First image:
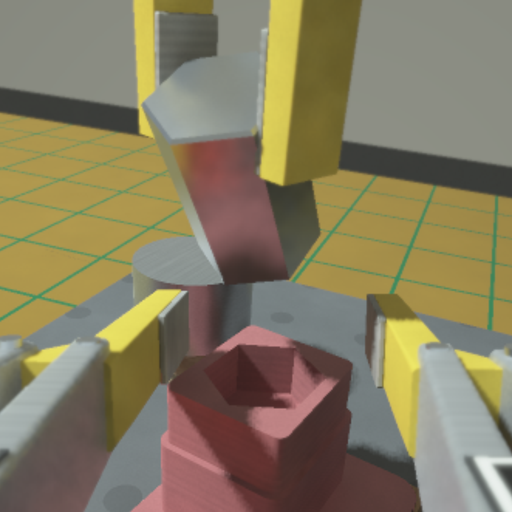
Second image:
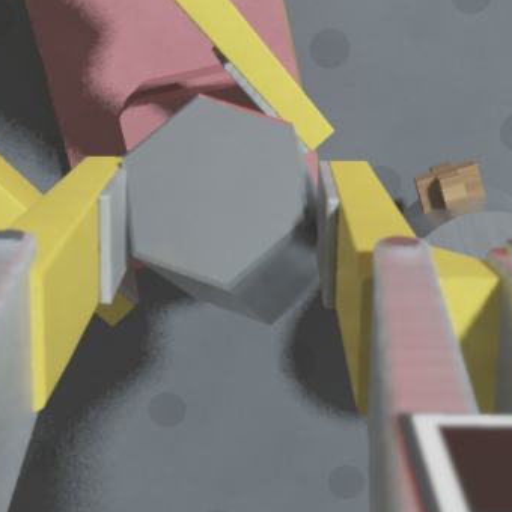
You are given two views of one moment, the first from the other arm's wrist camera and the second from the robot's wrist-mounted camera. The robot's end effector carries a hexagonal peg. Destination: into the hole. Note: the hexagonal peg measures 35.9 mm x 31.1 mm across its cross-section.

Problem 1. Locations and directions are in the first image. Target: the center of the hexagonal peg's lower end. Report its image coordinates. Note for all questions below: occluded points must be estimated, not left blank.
(259, 241)
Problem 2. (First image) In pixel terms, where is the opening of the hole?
(264, 374)
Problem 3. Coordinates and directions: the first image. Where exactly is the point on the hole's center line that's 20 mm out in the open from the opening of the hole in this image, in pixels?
(269, 315)
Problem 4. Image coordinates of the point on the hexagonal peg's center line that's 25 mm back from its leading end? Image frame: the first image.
(241, 178)
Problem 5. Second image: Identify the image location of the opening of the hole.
(211, 177)
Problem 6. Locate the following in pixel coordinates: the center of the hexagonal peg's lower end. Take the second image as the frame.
(257, 246)
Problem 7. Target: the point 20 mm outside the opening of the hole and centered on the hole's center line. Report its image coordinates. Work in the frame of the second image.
(206, 196)
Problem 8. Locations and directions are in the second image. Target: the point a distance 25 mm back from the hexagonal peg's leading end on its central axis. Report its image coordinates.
(238, 221)
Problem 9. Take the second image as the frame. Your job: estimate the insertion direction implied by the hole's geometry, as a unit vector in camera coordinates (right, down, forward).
[0.00, -0.18, 0.98]
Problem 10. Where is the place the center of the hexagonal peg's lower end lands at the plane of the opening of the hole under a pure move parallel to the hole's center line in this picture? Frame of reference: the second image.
(259, 204)
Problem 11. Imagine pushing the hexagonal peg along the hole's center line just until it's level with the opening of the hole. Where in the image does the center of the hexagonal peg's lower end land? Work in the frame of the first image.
(253, 348)
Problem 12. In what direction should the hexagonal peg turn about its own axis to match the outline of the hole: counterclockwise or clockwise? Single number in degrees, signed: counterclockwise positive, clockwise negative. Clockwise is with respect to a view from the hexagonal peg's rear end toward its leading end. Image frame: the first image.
1
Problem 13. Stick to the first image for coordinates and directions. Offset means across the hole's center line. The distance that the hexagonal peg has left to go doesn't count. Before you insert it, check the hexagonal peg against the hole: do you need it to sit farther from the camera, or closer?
Closer
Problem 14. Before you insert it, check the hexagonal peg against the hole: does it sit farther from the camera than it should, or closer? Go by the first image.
Farther
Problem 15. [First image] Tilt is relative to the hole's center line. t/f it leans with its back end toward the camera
true
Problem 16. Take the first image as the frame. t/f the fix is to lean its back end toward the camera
false
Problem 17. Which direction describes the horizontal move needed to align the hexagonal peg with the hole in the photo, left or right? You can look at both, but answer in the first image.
Right
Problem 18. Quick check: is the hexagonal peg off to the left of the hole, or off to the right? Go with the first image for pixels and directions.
It's off to the left.
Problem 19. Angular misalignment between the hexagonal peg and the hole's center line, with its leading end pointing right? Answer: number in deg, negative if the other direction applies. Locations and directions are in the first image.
13
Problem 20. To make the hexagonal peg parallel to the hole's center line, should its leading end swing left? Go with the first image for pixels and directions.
Yes
